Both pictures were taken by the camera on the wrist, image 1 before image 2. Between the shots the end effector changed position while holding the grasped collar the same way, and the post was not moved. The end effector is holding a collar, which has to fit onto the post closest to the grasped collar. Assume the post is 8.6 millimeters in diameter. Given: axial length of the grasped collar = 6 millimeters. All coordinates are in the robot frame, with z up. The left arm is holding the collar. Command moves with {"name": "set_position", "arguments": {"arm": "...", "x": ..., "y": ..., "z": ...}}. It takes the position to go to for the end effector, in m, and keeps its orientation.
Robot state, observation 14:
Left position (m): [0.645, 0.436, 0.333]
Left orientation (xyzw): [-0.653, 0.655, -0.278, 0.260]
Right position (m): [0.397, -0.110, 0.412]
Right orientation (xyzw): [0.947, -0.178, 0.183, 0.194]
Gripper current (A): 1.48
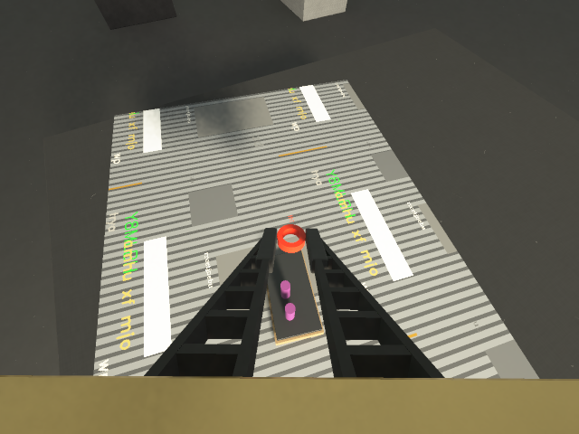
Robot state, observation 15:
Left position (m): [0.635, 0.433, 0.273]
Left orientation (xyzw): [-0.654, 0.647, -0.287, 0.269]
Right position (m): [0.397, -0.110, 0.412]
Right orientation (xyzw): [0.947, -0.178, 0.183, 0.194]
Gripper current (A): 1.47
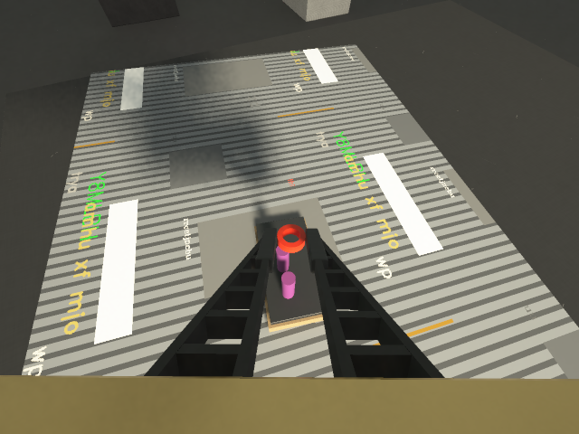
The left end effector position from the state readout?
[0.635, 0.433, 0.273]
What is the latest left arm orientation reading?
[-0.654, 0.647, -0.287, 0.269]
